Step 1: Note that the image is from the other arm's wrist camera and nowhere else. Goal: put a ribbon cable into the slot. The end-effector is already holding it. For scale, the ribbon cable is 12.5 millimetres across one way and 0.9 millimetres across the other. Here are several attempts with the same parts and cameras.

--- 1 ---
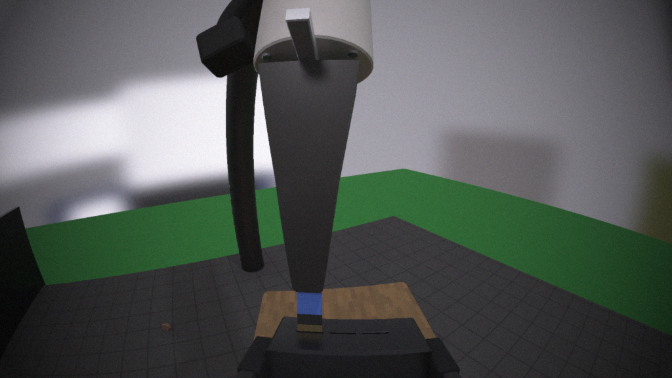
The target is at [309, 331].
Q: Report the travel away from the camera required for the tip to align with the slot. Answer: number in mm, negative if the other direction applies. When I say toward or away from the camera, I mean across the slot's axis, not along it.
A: 0.0

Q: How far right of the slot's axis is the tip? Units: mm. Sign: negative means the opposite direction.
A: 0.0
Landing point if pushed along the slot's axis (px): [309, 331]
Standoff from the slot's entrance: 0.4 mm

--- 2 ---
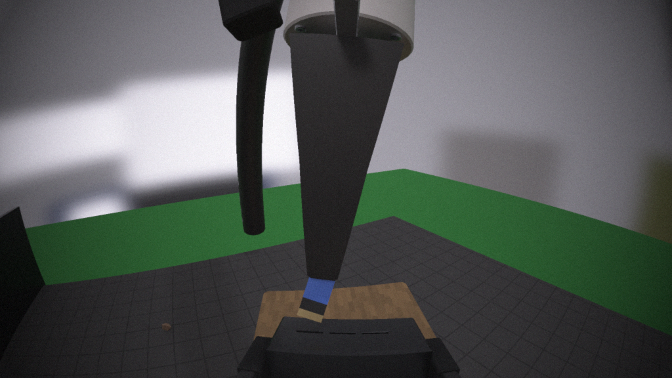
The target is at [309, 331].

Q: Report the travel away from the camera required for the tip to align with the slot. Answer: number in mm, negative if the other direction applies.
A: 2.8

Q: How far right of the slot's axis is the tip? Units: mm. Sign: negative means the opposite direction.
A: -0.3
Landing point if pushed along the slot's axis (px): [309, 334]
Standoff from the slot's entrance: 9.1 mm

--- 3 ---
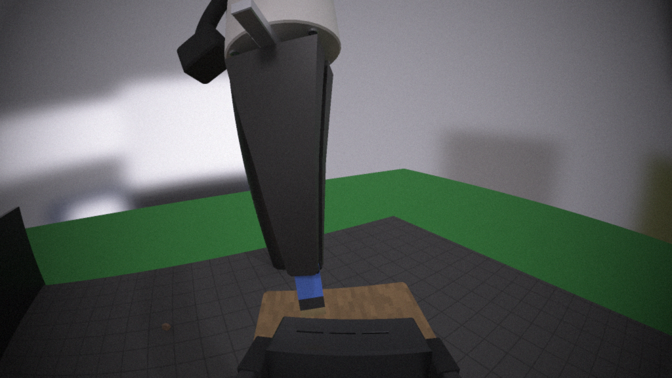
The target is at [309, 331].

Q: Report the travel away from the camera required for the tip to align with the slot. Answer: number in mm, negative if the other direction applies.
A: 0.2

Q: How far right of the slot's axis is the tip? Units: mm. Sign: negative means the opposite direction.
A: 2.1
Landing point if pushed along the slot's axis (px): [314, 332]
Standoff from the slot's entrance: 9.7 mm

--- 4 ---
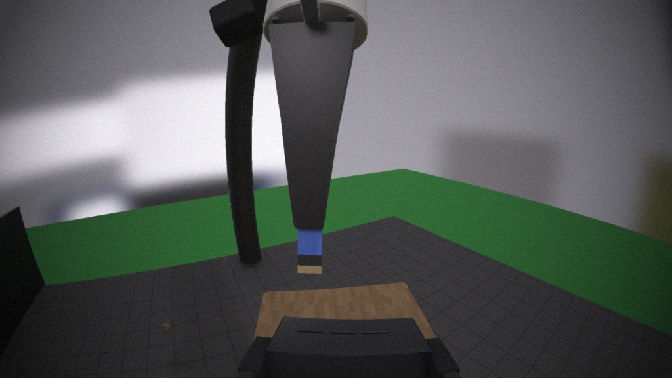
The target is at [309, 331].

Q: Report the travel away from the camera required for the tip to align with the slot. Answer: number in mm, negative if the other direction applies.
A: -9.7

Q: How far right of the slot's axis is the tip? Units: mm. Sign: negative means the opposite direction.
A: 0.2
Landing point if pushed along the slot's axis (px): [310, 323]
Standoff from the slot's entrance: 29.8 mm

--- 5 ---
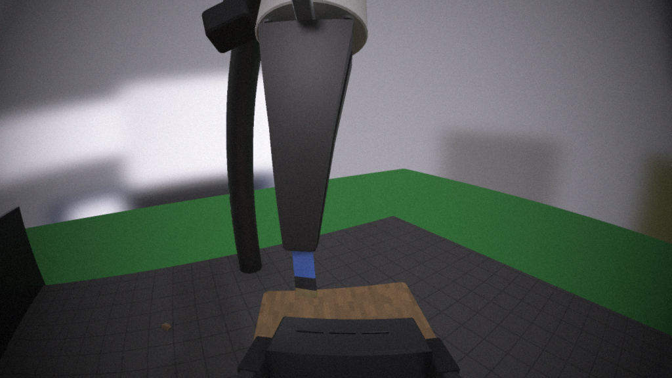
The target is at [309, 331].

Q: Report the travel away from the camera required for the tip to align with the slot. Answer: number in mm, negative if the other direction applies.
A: 4.0

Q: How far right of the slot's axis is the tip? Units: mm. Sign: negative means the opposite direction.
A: -1.3
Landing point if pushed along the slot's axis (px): [307, 335]
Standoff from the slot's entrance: 21.6 mm

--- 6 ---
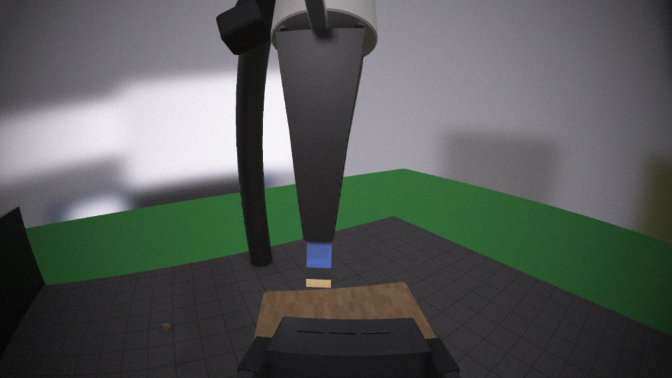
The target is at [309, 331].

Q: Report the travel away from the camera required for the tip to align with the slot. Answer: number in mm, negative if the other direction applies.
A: -3.3

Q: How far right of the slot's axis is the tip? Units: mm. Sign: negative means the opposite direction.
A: 4.5
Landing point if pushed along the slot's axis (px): [318, 328]
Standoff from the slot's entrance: 24.2 mm

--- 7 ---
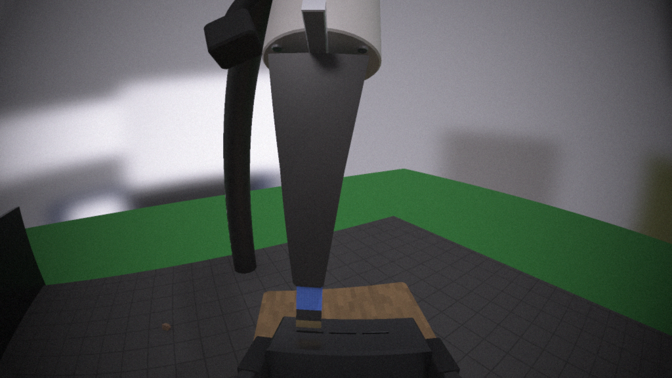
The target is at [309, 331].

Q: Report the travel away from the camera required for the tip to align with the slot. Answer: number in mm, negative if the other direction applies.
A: 2.0

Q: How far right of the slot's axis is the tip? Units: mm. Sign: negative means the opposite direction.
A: -0.7
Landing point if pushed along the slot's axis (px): [308, 333]
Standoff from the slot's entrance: 3.8 mm

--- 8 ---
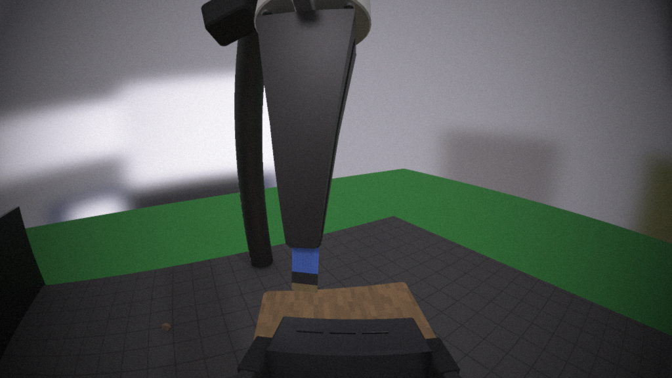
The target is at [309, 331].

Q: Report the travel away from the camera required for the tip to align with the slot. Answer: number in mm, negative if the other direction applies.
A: 1.5

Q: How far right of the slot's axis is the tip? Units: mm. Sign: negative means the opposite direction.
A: -2.4
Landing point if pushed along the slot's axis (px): [305, 333]
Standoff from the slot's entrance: 23.8 mm
